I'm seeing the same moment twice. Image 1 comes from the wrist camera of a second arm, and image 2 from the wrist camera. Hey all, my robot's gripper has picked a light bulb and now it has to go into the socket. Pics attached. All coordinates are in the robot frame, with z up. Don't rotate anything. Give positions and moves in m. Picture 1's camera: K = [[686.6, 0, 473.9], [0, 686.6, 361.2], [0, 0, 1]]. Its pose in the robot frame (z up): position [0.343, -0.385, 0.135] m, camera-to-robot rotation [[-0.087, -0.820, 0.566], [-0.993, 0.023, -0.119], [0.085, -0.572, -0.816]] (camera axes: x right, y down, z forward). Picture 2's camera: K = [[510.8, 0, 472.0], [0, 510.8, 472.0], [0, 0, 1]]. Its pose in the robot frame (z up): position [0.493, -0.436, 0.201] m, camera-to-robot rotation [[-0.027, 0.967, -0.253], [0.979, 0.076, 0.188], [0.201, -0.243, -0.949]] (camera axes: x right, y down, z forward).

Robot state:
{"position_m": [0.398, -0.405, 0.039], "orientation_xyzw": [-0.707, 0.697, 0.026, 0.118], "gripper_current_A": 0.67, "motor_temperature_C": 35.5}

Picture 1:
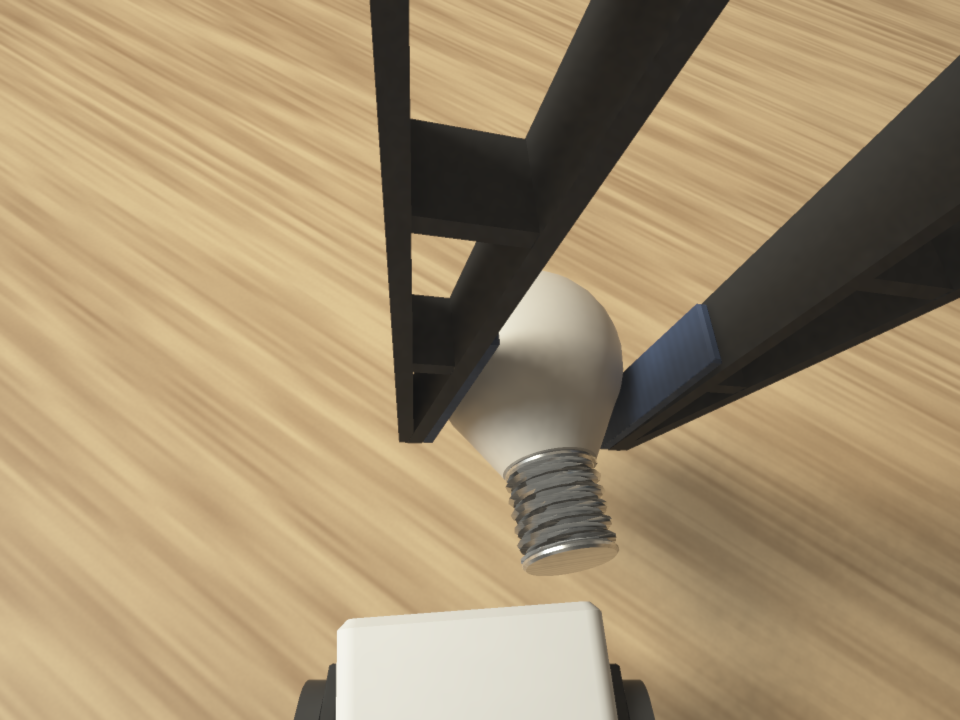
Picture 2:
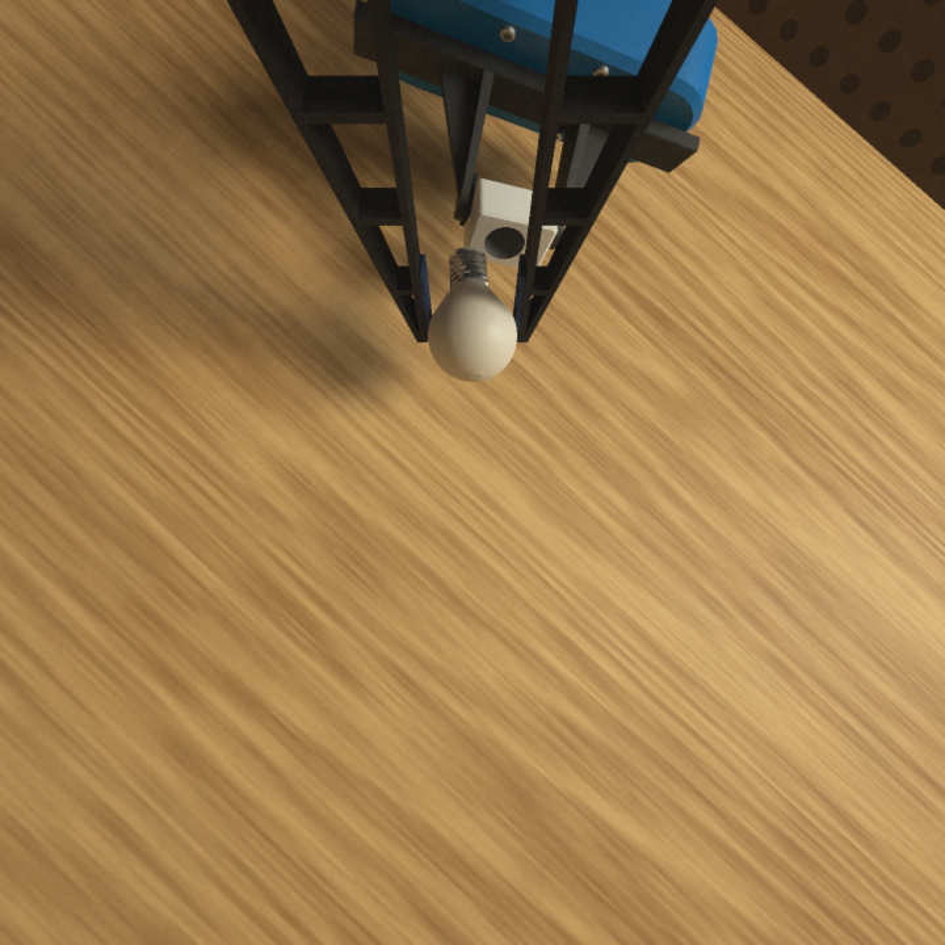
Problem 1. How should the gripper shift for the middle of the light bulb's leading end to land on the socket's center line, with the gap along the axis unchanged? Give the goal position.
[0.398, -0.392, 0.042]
